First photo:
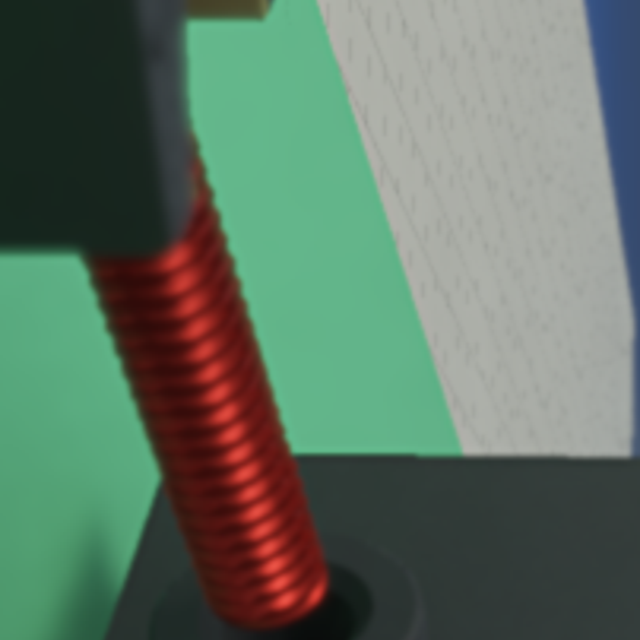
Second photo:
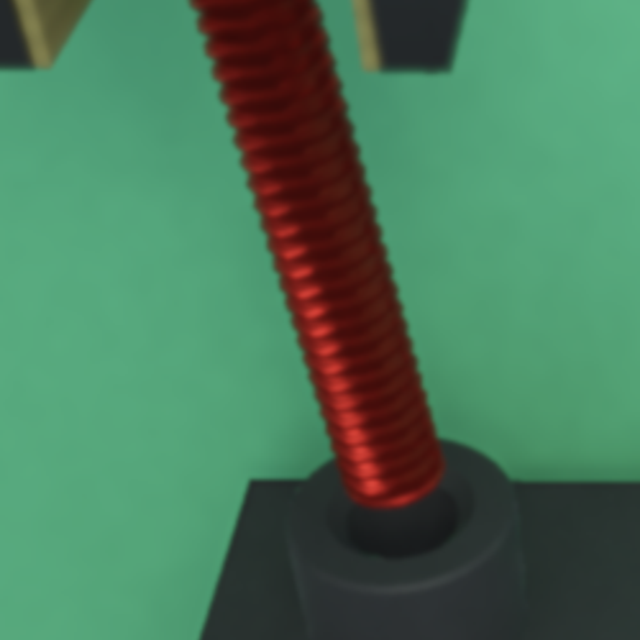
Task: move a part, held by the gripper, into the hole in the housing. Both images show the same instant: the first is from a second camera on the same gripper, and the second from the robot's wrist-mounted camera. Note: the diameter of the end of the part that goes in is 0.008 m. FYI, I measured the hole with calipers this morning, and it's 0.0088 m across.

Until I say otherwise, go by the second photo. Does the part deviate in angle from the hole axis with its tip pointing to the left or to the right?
Right

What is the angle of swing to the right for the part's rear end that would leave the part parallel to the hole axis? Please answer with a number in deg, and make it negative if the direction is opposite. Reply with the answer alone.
6

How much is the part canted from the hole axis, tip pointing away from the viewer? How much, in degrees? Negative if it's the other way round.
-5

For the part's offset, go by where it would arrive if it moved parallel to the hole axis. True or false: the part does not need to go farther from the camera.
True

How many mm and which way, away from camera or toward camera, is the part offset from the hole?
1 mm away from the camera.
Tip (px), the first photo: (268, 588)
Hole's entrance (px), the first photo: (285, 612)
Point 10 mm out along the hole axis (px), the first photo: (263, 490)
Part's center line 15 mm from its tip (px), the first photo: (210, 414)
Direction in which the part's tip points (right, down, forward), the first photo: [0.06, 0.65, 0.75]
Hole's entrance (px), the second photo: (400, 507)
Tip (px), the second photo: (396, 478)
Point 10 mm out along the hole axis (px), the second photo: (384, 407)
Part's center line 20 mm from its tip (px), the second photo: (329, 253)
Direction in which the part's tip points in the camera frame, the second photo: [0.11, 0.78, 0.62]
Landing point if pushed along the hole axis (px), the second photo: (399, 500)
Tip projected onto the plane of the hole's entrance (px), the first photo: (273, 614)
